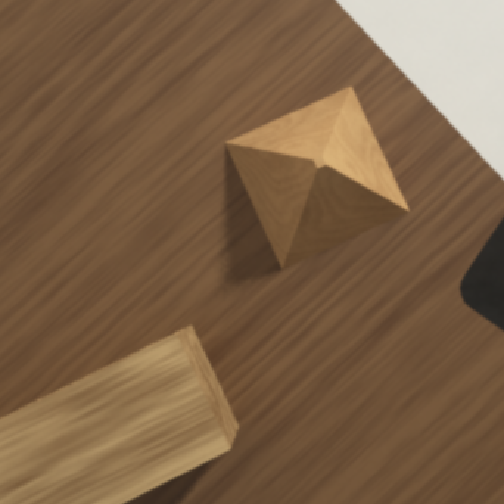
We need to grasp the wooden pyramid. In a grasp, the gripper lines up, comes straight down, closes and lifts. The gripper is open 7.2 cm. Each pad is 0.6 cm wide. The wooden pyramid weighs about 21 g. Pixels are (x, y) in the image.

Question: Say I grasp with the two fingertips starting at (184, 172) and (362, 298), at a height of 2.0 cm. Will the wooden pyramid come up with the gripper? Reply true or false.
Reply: false
